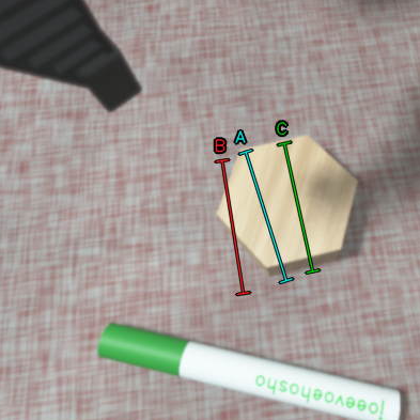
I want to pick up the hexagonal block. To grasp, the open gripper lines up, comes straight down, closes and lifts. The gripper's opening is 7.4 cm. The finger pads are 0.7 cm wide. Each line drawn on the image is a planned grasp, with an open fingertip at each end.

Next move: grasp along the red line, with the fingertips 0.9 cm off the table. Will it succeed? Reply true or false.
false
